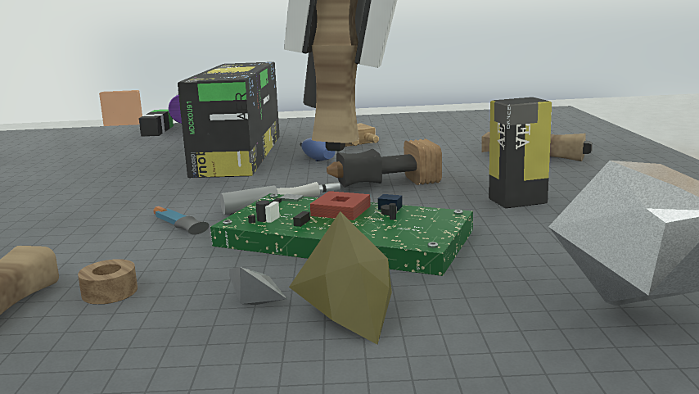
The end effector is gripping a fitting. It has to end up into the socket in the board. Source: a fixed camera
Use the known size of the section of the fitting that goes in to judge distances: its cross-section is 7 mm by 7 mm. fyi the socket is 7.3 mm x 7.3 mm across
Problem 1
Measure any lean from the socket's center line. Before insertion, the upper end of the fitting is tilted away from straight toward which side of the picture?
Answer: Right
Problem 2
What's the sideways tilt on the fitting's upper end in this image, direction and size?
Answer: Right, 2.9°
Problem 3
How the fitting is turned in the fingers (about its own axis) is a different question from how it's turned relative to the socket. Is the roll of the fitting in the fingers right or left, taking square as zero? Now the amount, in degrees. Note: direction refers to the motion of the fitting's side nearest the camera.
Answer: Unclear from this view: somewhere between 27.0 degrees left and 4.0 degrees right. I'd look again from closer, or from another side.
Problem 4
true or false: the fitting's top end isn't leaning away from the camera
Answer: false
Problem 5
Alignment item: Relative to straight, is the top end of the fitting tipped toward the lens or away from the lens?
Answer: The top end is tipped 2.6° away from the lens.
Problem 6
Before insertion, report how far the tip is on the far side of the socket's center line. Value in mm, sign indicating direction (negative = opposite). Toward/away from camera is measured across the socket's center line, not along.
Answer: -3.4
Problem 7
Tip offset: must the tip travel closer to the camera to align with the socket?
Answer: No
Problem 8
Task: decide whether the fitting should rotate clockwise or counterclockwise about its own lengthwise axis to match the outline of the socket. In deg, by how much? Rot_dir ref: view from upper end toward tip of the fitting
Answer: Unclear from this view: probably between 18.0 degrees clockwise and 12.0 degrees counterclockwise. I'd look again from closer, or from another side.
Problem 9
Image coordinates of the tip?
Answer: [335, 150]
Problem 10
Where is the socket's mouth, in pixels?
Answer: [340, 199]
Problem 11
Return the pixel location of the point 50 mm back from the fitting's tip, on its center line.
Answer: [336, 36]
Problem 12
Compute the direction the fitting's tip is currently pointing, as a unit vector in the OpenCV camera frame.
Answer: [-0.01, 0.98, 0.21]
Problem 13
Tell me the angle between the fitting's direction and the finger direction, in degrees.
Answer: 10.3 degrees
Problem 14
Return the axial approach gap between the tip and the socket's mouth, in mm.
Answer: 24.0 mm
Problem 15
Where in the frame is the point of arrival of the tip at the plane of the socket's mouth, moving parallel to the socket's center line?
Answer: [337, 201]
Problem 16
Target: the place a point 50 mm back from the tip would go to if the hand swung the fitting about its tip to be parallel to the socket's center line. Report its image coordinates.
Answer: [330, 36]
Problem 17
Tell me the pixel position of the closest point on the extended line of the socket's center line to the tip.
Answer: [338, 148]
